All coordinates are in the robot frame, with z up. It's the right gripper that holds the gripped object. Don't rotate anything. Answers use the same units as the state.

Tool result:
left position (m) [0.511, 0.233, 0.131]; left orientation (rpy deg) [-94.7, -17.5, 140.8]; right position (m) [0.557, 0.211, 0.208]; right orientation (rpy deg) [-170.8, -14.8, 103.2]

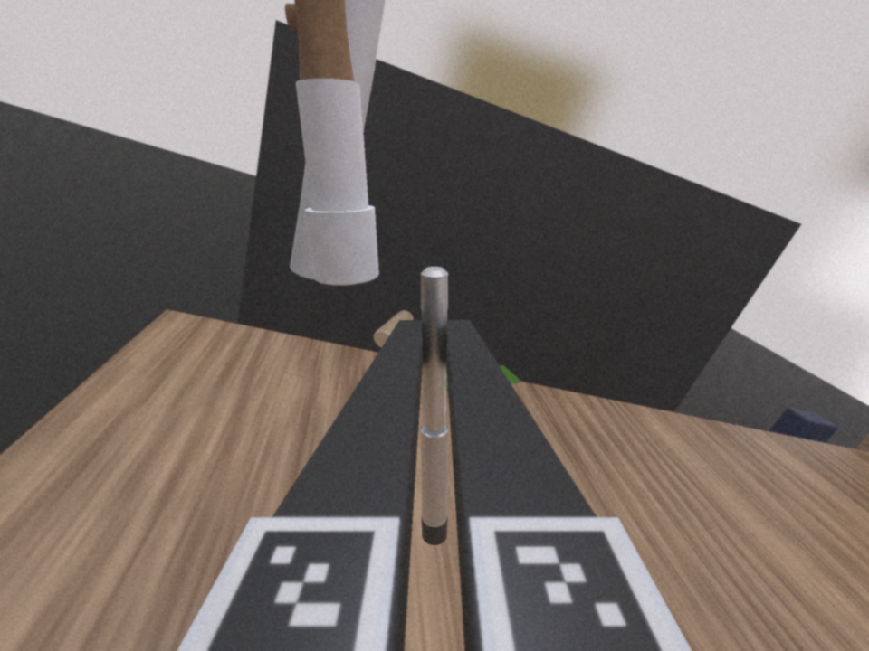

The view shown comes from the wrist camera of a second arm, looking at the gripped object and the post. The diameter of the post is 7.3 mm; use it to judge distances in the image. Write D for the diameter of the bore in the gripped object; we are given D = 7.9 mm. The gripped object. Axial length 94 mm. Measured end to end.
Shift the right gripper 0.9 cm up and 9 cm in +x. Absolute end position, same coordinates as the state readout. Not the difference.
[0.647, 0.211, 0.217]
